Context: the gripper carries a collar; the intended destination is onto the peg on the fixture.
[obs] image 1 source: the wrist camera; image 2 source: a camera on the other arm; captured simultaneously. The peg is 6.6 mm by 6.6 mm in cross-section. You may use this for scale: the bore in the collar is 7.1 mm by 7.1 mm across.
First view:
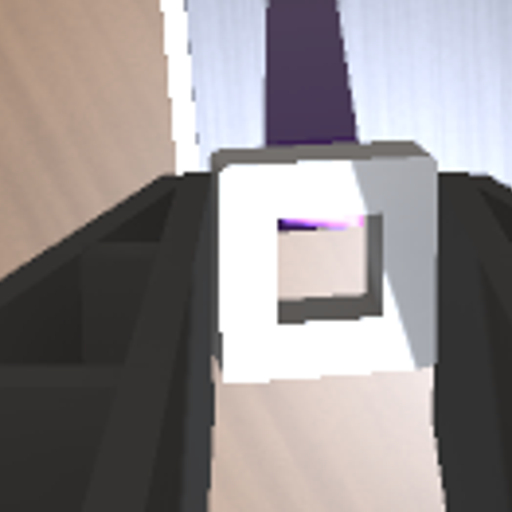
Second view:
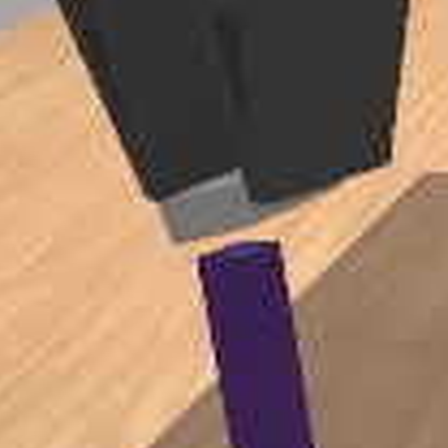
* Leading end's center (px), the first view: [314, 247]
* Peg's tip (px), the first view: [313, 184]
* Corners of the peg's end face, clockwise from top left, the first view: [262, 142], [358, 136], [364, 226], [269, 232]
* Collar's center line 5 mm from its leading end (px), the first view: [330, 269]
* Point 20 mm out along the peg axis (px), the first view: [321, 298]
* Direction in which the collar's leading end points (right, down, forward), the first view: [-0.19, -0.15, 0.97]
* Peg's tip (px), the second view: [238, 249]
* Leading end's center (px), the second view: [257, 216]
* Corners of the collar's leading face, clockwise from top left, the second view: [170, 247], [264, 205], [346, 184], [249, 228]
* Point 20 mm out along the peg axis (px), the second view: [205, 62]
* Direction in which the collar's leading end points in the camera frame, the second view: [0.35, 0.91, 0.22]
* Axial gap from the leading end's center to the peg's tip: 3 mm
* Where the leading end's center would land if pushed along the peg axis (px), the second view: [261, 241]
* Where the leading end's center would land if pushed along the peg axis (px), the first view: [313, 232]
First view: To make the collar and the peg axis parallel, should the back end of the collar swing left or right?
Left
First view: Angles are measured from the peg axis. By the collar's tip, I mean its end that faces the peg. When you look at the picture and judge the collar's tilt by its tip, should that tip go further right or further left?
The tip should go further right.
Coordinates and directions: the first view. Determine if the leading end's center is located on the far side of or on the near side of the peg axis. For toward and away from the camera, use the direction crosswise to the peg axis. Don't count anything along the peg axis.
Far side
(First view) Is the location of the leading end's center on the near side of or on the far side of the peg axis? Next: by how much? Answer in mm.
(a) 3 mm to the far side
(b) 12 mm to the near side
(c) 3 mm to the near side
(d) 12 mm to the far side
a
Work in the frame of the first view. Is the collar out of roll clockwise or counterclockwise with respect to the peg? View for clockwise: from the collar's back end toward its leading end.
Clockwise
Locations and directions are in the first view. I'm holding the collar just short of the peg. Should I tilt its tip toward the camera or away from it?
Toward the camera.
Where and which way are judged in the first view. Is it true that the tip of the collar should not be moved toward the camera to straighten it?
No
